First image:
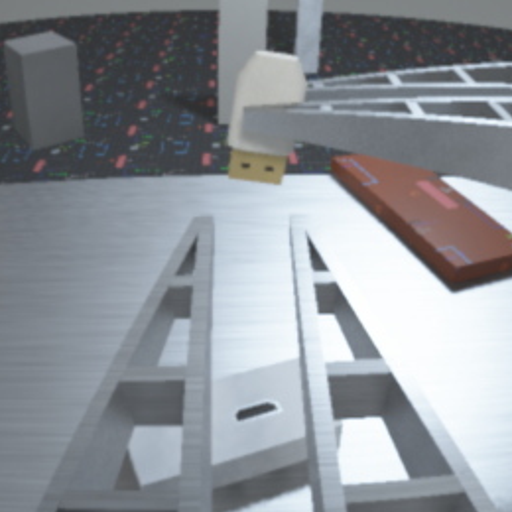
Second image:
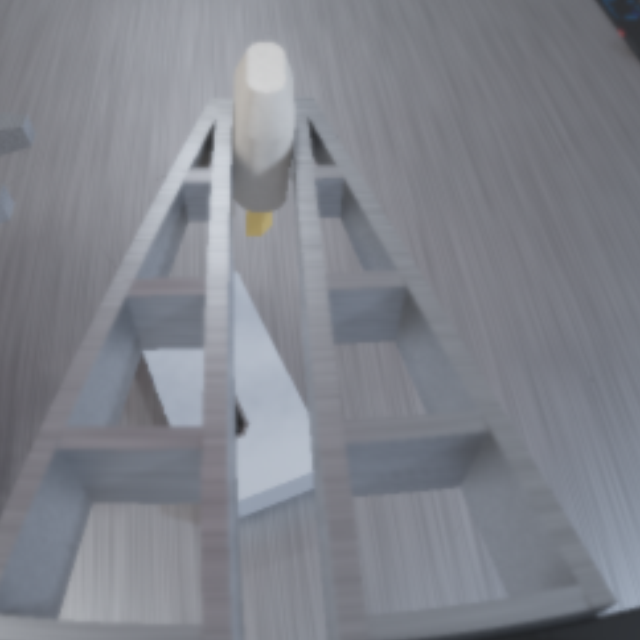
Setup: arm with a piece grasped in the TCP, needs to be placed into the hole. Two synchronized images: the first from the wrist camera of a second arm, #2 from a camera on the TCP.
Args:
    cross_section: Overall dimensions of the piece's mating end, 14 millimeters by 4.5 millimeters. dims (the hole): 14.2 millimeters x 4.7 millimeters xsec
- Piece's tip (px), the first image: [254, 179]
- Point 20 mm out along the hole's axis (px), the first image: [255, 366]
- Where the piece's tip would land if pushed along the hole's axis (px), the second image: [267, 408]
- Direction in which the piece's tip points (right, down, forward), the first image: [-0.20, 0.82, 0.54]
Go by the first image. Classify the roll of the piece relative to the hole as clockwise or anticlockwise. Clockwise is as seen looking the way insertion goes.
Clockwise
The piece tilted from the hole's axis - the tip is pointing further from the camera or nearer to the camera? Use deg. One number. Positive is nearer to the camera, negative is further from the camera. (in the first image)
3.0
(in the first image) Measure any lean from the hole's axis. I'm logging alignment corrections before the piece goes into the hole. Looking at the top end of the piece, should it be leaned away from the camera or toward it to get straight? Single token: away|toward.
toward
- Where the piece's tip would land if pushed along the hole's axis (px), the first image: [253, 388]
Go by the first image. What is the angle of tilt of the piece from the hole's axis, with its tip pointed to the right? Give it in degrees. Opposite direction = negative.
-7.8
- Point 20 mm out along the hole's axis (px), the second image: [224, 373]
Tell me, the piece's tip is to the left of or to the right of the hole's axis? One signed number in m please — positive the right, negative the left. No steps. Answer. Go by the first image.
-0.0008
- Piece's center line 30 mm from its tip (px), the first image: [274, 68]
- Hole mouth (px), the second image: [229, 411]
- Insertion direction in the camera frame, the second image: [-0.06, 0.69, 0.72]
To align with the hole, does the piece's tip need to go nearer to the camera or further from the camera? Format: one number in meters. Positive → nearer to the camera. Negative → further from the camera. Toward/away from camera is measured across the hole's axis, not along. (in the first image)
0.0100
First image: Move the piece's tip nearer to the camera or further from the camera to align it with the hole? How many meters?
Nearer, 0.0100 m
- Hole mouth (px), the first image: [255, 410]
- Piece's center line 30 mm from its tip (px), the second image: [264, 83]
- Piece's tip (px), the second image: [258, 204]
